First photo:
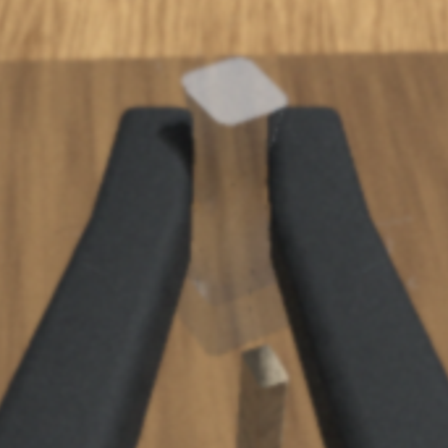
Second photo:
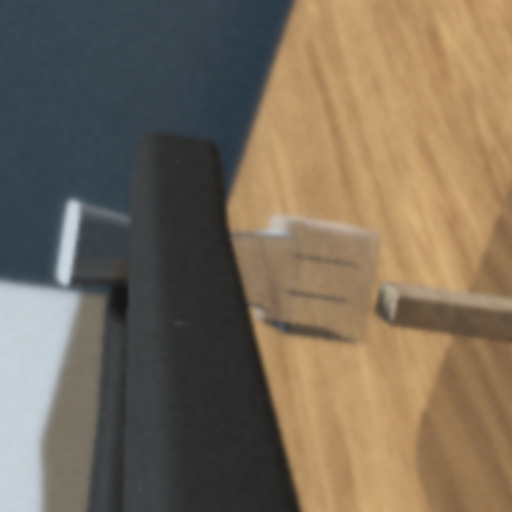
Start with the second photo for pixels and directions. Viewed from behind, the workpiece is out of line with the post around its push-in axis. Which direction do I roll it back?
Clockwise
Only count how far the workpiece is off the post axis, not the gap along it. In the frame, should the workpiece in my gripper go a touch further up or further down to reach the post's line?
down
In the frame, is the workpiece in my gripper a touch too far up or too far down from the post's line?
up
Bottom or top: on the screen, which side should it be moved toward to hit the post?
bottom
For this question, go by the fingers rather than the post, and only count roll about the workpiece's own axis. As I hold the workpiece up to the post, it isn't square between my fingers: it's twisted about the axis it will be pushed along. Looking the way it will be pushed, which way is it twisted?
Counterclockwise
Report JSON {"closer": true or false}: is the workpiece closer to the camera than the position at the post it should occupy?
{"closer": false}
